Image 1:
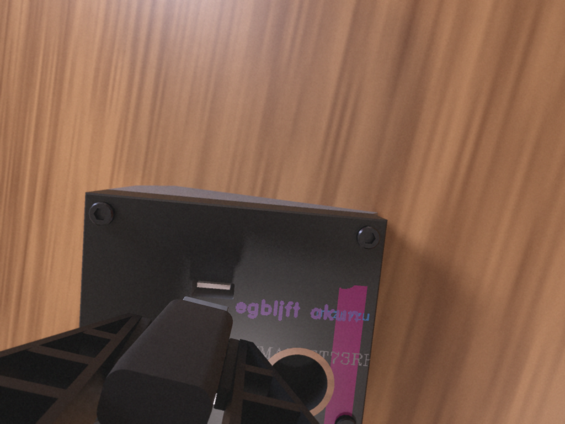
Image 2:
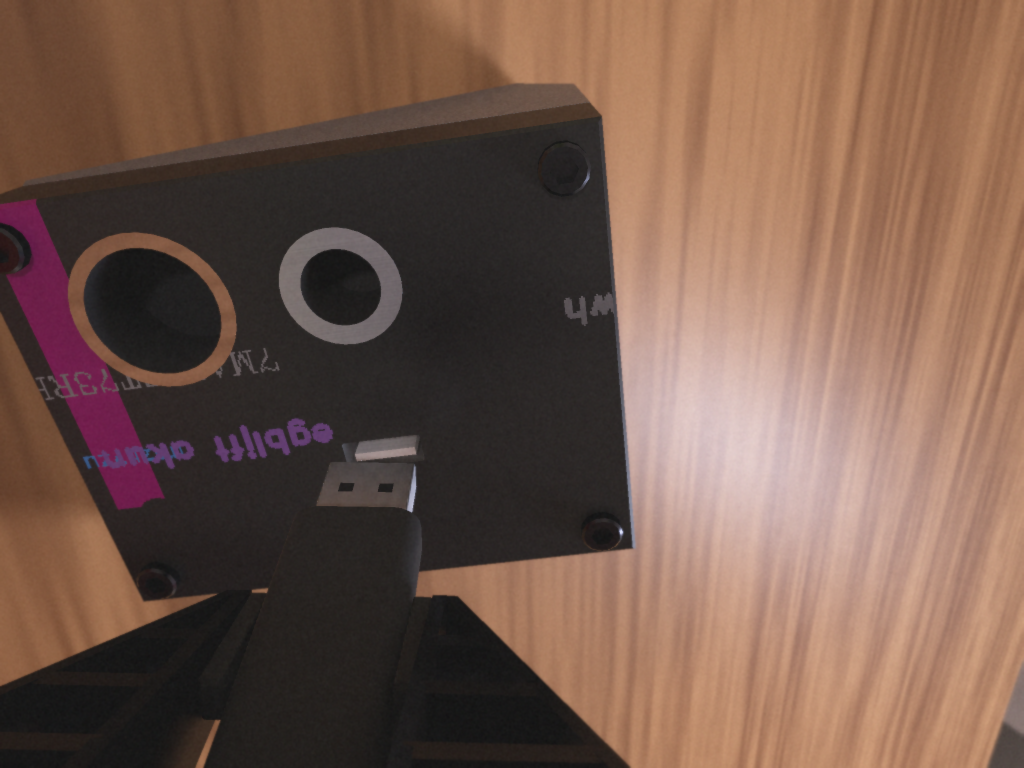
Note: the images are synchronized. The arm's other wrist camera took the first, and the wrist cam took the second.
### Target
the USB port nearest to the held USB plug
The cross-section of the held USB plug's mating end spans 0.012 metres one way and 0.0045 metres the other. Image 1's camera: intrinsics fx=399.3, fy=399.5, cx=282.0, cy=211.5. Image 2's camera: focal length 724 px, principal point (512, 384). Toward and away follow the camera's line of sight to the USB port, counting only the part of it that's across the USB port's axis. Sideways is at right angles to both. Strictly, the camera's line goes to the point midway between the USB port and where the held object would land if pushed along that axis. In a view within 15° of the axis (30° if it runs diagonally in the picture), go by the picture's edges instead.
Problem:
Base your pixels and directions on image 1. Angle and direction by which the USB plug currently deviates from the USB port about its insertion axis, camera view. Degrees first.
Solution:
9.6° clockwise
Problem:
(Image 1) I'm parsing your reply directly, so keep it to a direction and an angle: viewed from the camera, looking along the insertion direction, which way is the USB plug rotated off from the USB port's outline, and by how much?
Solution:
clockwise 9.6°
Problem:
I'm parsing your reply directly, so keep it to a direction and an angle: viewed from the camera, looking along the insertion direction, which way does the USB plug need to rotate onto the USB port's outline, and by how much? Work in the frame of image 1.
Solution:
counterclockwise 9.6°
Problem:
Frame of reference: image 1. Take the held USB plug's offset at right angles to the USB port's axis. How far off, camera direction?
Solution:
3 mm too far from the camera.
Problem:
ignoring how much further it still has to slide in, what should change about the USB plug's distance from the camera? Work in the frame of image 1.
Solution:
make it closer
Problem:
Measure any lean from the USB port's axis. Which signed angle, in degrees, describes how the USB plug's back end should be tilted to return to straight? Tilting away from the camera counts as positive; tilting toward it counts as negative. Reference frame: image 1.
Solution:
+4.2°
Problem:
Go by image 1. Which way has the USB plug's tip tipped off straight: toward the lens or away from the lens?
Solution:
Away from the lens, by 4.2°.
